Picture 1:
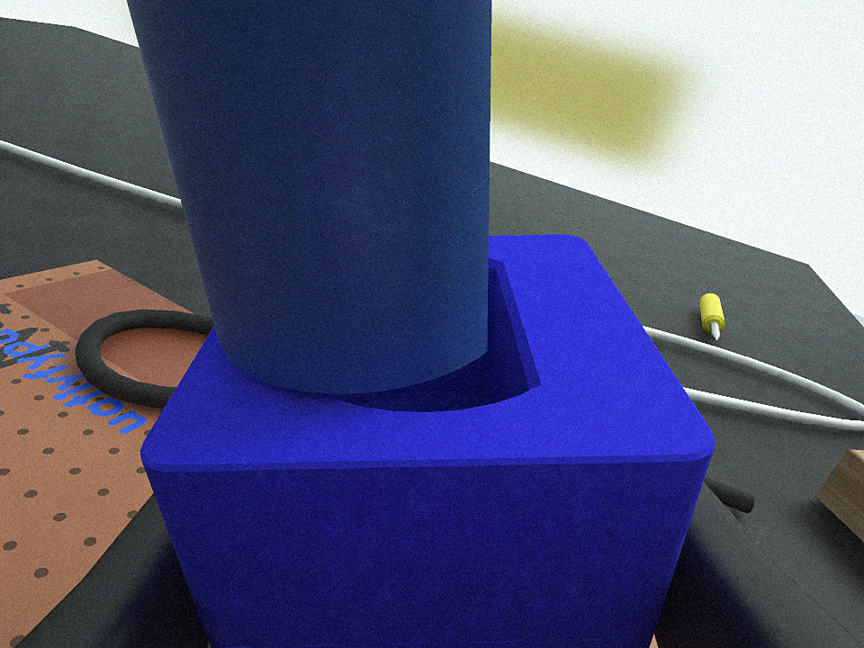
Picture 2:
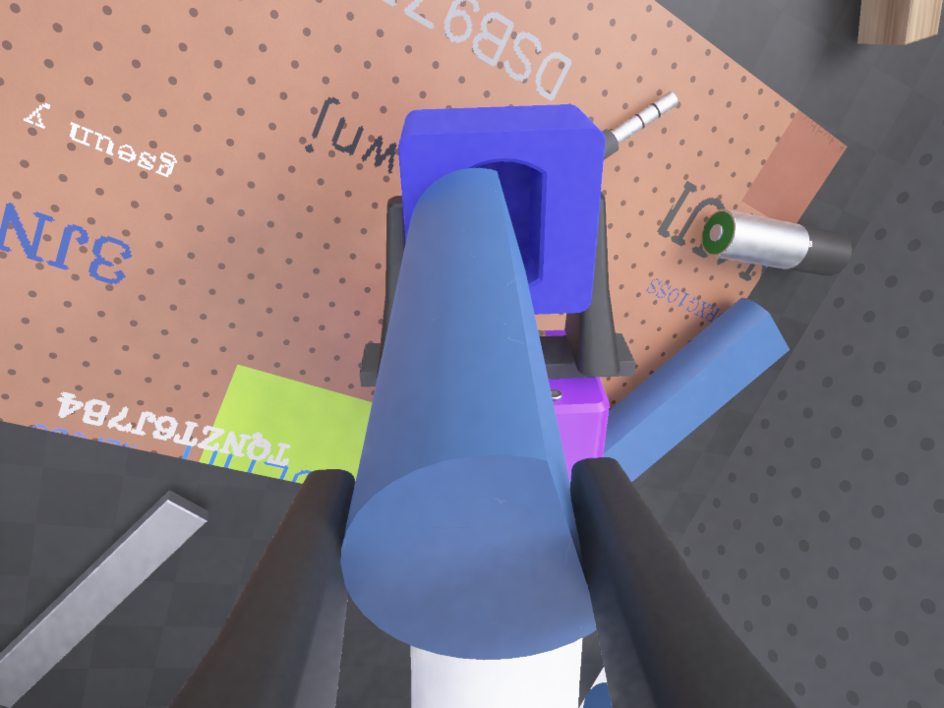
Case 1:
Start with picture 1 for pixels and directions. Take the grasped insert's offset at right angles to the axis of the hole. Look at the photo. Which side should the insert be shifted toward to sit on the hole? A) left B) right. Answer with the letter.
B
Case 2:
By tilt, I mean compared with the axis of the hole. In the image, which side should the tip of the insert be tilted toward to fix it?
Left
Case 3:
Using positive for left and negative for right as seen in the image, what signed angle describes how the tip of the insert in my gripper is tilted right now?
-2°
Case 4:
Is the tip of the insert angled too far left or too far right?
Too far right
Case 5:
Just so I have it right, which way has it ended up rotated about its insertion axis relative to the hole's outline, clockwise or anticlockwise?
Anticlockwise
